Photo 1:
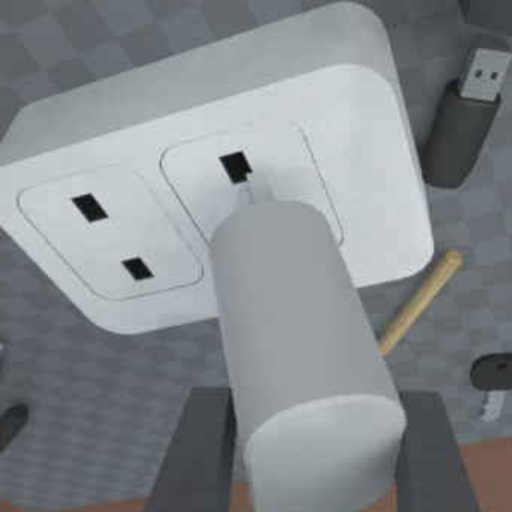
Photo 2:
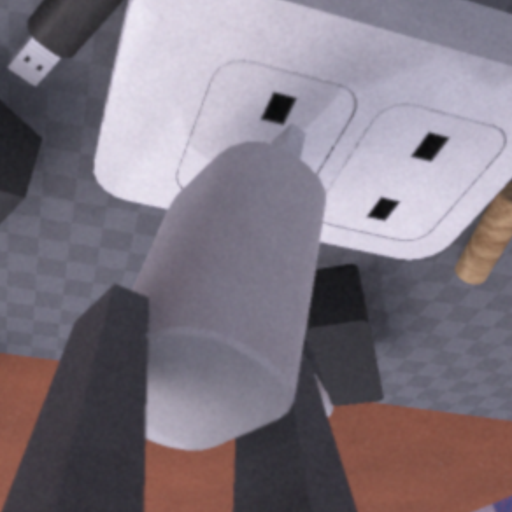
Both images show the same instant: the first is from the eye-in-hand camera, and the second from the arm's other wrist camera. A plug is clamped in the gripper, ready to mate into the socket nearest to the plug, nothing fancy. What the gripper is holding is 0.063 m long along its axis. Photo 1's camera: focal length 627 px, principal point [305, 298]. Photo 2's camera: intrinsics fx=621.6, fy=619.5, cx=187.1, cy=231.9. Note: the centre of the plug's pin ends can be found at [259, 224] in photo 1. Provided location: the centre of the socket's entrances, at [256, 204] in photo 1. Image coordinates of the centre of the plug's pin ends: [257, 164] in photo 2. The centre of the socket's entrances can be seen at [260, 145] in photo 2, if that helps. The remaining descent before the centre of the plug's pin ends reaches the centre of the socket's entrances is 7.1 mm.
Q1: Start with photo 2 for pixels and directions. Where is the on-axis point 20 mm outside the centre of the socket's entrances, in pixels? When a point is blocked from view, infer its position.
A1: [265, 205]

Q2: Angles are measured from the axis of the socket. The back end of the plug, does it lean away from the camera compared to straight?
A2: No

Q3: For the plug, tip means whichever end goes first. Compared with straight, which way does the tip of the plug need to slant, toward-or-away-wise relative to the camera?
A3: Toward the camera

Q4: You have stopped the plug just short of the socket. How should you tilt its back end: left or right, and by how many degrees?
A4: Right, 13°

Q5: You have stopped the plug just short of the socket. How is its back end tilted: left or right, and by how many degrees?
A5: Left, 13°

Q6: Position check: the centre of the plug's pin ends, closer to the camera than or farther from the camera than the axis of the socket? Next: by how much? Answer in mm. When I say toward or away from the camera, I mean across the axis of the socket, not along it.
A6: closer, 0.5 mm

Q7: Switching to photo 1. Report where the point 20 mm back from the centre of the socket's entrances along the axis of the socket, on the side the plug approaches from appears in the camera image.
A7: [249, 266]

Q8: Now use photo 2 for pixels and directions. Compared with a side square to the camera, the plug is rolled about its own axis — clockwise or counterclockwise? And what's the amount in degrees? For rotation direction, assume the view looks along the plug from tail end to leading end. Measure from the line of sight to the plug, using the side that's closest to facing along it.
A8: clockwise, 26°

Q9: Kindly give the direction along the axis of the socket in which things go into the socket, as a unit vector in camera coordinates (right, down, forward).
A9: [0.03, -0.75, 0.67]

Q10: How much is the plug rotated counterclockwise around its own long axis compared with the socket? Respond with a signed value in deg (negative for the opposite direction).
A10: -19

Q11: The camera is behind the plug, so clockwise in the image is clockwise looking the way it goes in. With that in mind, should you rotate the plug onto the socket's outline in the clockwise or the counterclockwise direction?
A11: Rotate it in the counterclockwise direction.

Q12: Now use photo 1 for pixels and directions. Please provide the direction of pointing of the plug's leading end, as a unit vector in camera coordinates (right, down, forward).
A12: [-0.22, -0.69, 0.69]

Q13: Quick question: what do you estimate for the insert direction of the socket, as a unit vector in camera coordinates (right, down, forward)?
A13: [0.02, -0.76, 0.65]

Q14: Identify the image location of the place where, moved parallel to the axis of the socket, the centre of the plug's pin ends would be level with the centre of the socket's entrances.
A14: [261, 203]

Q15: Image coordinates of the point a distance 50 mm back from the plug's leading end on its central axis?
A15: [308, 403]

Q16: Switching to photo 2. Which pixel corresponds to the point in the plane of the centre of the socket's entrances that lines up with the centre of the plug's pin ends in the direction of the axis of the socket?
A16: [255, 143]

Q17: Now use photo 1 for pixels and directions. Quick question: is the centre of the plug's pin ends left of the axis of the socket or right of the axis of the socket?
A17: right

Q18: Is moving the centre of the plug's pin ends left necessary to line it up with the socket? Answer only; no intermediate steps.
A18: yes

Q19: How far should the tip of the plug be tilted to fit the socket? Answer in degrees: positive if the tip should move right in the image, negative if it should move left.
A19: +13°
